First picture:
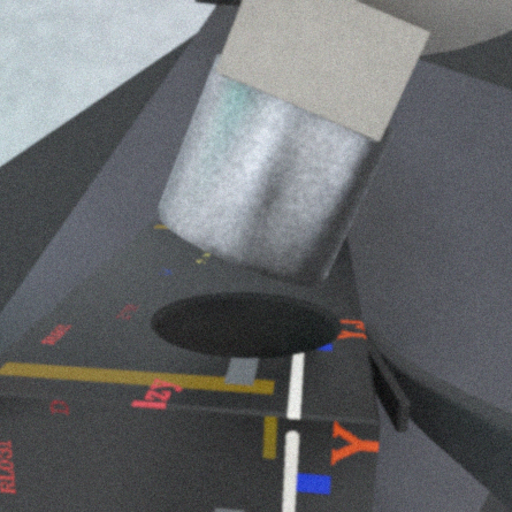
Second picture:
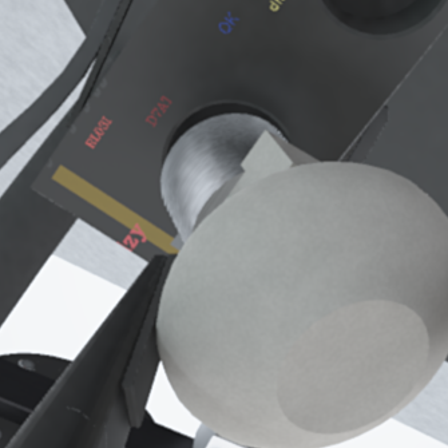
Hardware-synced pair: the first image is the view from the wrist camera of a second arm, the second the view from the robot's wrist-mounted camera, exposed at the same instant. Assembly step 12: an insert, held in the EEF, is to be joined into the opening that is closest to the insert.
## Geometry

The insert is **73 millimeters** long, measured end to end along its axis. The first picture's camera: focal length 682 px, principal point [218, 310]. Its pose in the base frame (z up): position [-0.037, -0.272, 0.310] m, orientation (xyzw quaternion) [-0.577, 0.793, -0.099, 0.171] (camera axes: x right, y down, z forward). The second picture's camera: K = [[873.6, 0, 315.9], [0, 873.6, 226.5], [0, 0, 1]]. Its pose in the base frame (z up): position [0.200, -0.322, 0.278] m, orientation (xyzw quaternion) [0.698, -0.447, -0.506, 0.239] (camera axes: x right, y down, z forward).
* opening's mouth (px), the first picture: [245, 320]
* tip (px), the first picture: [239, 248]
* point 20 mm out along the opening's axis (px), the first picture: [248, 208]
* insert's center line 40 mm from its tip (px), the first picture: [338, 19]
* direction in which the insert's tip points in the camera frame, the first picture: [-0.38, 0.89, 0.26]
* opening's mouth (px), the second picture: [230, 166]
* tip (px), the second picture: [226, 174]
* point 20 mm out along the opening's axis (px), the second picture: [225, 196]
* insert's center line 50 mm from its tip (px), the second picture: [304, 293]
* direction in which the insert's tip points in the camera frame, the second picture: [-0.37, -0.49, 0.79]
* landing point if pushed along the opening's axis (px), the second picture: [229, 157]
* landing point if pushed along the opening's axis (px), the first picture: [238, 316]
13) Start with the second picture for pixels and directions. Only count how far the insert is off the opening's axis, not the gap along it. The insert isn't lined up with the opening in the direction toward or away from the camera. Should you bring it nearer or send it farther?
Farther
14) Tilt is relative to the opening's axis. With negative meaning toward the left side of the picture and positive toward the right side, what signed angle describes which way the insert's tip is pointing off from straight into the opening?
-22°
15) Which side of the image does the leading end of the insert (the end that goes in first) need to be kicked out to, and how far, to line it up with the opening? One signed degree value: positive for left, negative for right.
-22°
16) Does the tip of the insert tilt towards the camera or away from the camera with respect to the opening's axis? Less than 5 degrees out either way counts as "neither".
neither
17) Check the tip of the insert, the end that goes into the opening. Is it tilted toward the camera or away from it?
Toward the camera
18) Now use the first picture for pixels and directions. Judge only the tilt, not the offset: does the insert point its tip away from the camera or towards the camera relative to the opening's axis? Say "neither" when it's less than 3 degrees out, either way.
towards
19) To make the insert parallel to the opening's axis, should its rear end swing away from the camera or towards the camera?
towards
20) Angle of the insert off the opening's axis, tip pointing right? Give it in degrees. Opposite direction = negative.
-22
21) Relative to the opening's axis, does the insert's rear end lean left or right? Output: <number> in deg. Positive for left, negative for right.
-22
